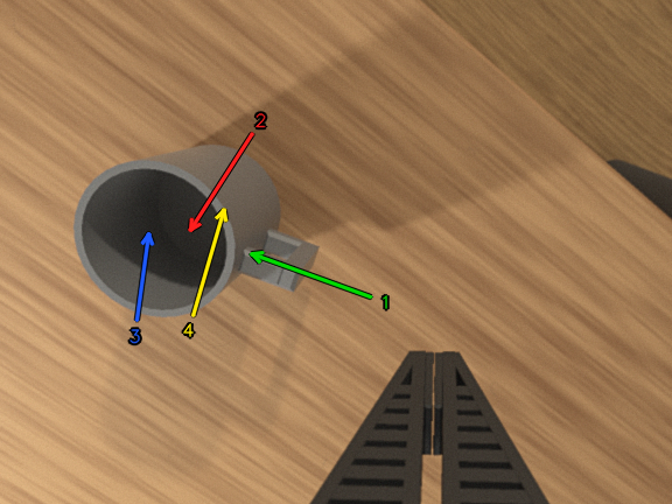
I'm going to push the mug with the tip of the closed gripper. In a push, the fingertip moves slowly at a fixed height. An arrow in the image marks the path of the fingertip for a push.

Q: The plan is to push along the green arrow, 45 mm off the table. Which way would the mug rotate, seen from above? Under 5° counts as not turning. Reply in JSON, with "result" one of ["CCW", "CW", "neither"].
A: {"result": "neither"}

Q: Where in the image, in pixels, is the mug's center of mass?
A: (206, 224)

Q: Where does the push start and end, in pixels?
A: From (370, 297) to (252, 254)
